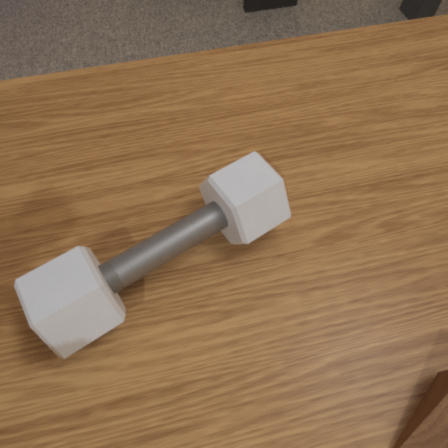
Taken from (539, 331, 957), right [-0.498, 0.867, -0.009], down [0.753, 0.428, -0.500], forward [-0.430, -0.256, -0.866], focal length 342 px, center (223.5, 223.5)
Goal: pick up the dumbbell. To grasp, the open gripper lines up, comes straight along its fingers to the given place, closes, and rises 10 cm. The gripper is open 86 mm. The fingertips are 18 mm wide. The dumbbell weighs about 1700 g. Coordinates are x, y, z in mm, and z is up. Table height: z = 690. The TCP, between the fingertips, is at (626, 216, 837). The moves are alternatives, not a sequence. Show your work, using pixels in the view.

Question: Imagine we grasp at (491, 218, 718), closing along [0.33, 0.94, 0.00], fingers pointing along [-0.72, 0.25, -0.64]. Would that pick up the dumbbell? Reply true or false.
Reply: Open fingertips: (98, 232) and (162, 313)
Their height above the table: 28 mm
Way in: clear.
The fingers overlap it by 60 mm from their tips.
They meet a corner or a slope.
That's too steep for friction to hold.
Answer: false

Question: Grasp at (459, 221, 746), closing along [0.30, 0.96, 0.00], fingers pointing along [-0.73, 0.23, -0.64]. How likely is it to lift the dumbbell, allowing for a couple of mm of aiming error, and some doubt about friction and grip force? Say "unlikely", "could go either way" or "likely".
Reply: Open fingertips: (116, 186) and (188, 262)
Their height above the table: 56 mm
Way in: clear.
Between the pads: nothing. They close 10 mm to the side of it.
Answer: unlikely
